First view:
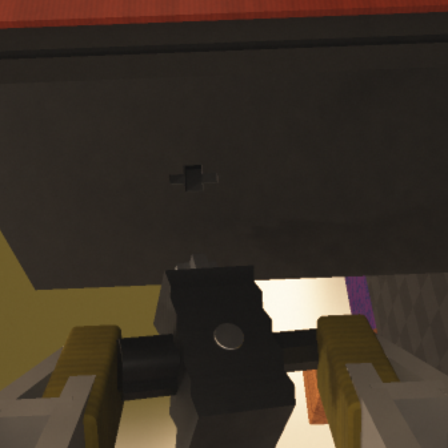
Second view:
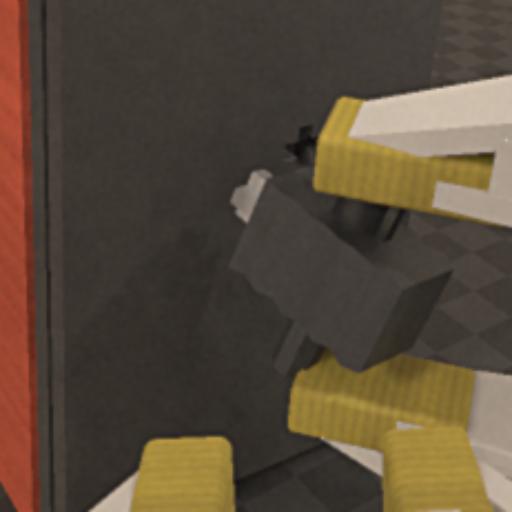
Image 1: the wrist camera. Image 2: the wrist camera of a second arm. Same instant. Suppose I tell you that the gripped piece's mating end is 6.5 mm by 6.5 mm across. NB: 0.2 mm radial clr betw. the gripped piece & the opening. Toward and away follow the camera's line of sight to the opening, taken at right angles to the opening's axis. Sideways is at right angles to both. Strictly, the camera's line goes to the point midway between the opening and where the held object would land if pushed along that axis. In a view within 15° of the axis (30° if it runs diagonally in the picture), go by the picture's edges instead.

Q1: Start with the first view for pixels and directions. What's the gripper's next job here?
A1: Tilt the gripped piece's back end 11 degrees left and 13 degrees farther from the camera, pivoting on its tip. Turn it 14 degrees counterclockwise, as seen from its back end. Move the gripped piece 13.8 mm closer to the camera. Then guide it straight in.
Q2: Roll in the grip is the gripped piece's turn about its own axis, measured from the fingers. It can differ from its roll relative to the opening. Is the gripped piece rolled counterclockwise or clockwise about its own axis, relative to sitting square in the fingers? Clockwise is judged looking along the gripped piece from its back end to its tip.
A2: Clockwise
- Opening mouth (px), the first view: [193, 178]
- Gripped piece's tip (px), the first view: [195, 266]
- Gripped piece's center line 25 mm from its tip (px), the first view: [234, 419]
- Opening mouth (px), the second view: [304, 148]
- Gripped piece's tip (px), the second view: [249, 190]
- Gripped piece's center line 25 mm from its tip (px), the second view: [394, 309]
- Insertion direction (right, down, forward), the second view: [-0.57, -0.41, 0.71]
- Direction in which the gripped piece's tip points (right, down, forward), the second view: [-0.70, -0.52, 0.48]
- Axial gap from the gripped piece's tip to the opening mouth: 7.3 mm
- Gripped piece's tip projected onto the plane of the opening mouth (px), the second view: [220, 165]
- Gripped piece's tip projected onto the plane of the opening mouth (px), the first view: [194, 225]
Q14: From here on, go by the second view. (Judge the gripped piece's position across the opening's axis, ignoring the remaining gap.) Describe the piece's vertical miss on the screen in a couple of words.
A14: Too far down
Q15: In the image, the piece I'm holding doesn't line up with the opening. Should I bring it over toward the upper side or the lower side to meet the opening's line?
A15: upper
